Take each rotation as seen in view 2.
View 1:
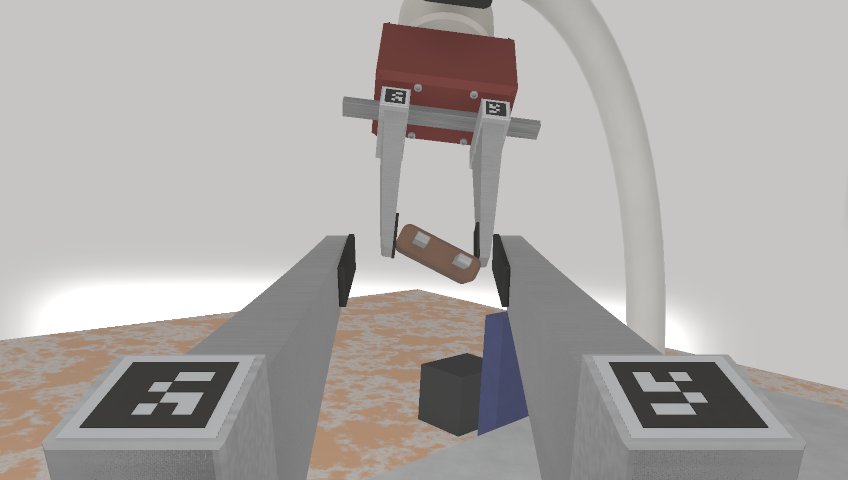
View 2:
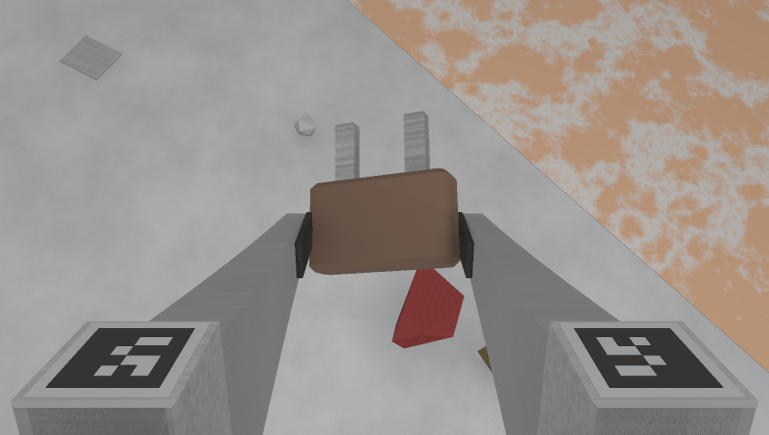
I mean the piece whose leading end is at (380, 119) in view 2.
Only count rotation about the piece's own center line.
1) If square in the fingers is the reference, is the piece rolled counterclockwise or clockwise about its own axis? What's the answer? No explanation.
counterclockwise

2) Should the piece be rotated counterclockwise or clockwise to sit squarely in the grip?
clockwise
